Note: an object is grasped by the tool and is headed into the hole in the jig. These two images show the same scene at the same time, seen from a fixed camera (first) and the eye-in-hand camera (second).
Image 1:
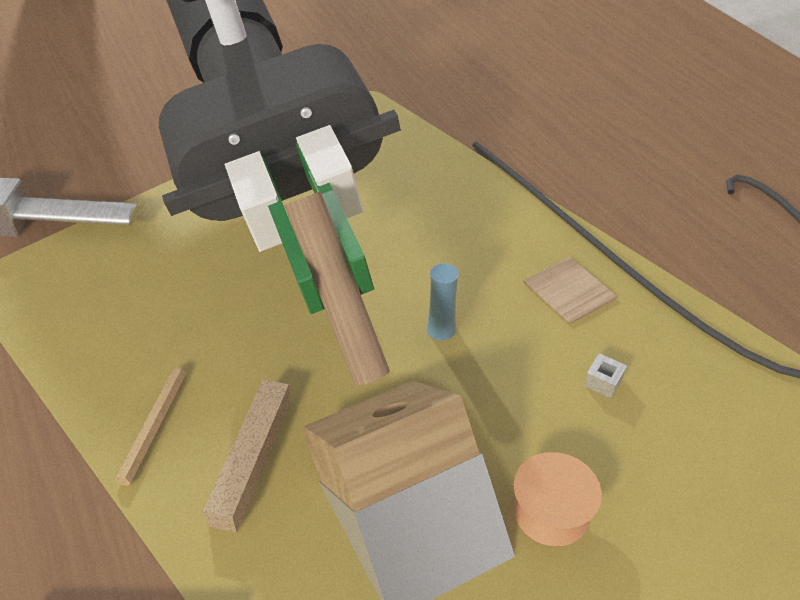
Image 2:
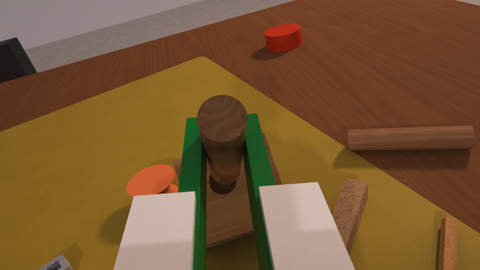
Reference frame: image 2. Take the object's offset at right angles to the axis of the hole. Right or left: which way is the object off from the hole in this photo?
It's off to the right.

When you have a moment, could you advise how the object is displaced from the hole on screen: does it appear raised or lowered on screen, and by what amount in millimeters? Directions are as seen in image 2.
Raised, 2.9 mm

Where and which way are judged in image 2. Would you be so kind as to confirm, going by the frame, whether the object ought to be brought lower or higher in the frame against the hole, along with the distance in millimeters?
Lower, 2.9 mm

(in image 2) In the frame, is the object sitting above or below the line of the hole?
Above

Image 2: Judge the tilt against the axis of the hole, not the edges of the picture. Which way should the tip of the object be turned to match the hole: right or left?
Right

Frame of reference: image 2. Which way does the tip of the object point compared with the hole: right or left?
Left

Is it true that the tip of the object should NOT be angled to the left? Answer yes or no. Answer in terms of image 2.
yes
